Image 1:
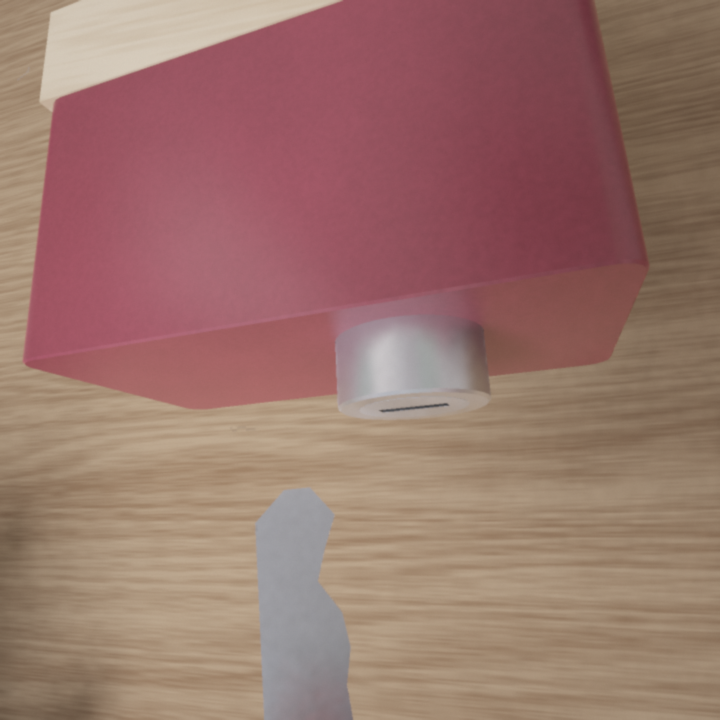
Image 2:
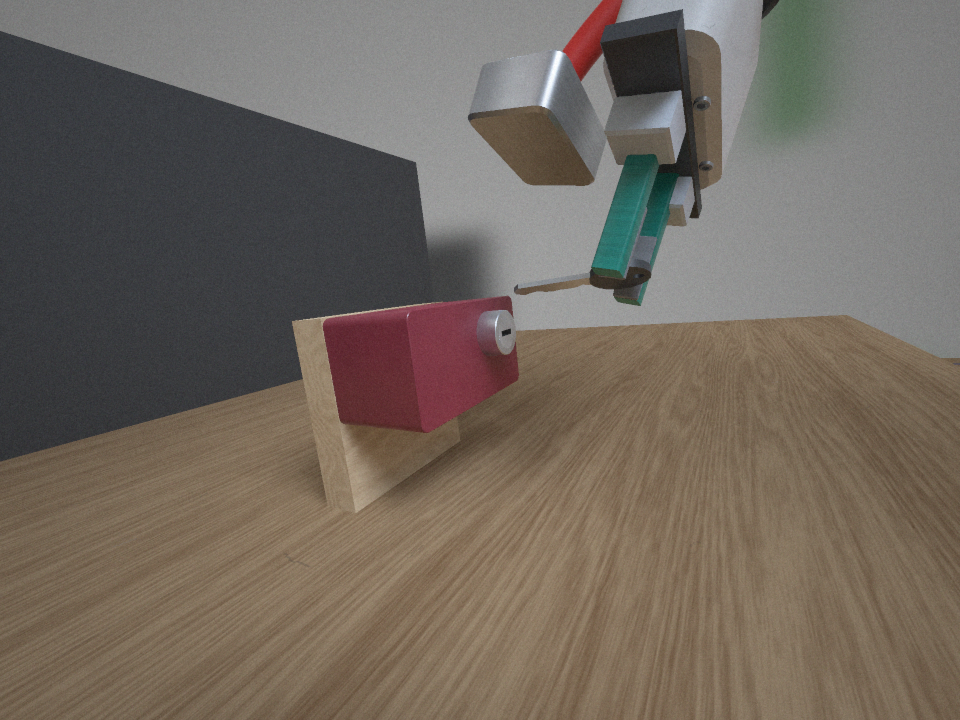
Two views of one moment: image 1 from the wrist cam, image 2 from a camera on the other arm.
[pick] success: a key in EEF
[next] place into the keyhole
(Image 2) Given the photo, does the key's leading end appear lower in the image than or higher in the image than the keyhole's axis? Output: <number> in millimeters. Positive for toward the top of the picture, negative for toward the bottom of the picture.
18

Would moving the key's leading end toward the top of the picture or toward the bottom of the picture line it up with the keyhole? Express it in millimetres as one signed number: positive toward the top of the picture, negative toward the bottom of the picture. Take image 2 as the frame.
-18

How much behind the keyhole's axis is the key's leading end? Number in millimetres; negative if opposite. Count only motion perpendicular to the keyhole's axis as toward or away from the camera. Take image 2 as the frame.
-11

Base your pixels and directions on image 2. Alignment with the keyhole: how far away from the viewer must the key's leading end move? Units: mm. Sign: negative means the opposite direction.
11

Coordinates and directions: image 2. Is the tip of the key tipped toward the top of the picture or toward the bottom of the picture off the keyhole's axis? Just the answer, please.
down

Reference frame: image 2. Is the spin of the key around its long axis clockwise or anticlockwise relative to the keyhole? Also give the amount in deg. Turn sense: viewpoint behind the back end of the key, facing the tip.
clockwise, 22 deg

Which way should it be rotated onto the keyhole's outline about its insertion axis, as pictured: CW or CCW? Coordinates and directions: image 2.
CCW

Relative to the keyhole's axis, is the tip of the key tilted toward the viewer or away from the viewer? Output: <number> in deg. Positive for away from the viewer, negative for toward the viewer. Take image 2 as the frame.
-4

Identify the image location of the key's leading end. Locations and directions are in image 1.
(297, 489)

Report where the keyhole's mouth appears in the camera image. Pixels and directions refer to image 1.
(414, 407)

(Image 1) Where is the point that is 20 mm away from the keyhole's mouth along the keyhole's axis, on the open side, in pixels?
(425, 562)

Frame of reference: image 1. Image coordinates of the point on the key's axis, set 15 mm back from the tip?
(308, 646)

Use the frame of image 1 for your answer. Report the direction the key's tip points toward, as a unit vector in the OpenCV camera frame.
[-0.11, -0.94, 0.33]

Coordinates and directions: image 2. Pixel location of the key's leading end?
(515, 291)

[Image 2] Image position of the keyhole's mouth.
(506, 332)

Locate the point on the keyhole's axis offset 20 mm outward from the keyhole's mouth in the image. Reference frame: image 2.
(547, 330)

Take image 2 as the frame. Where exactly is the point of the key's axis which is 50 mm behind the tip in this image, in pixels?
(644, 271)

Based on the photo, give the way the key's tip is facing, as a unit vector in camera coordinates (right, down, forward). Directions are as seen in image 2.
[-0.89, 0.06, 0.45]

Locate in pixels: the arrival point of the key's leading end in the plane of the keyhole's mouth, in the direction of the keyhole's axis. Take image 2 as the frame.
(492, 293)

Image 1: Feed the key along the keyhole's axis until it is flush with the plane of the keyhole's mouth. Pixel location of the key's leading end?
(295, 390)
